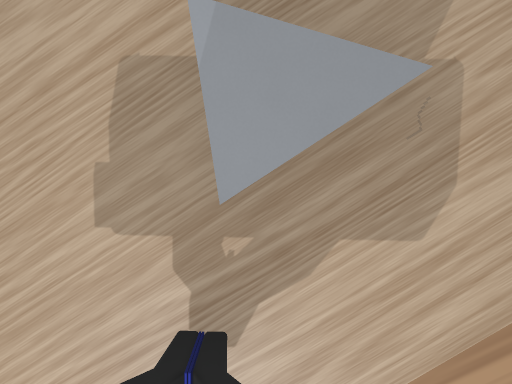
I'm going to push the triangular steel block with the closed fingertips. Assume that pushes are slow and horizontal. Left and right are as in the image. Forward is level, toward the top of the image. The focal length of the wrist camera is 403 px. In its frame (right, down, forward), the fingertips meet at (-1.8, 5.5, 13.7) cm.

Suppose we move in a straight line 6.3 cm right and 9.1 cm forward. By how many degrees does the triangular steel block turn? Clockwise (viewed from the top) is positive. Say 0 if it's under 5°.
-16
